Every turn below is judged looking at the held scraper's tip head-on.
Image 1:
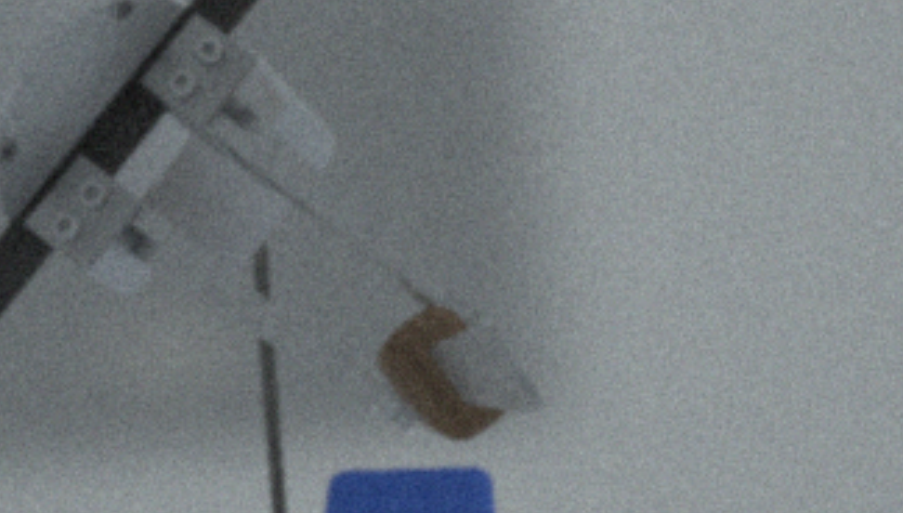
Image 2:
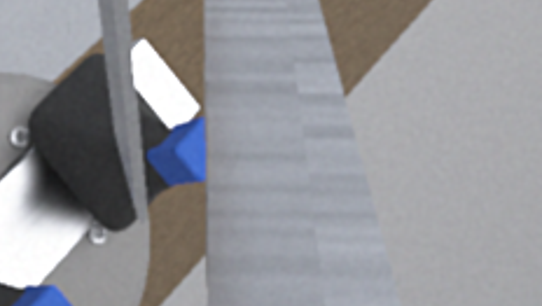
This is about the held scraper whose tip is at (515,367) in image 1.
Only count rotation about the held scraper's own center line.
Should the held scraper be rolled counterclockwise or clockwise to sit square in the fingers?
Counterclockwise

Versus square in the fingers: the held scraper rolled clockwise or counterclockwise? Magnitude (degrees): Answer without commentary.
Clockwise, 17.4°
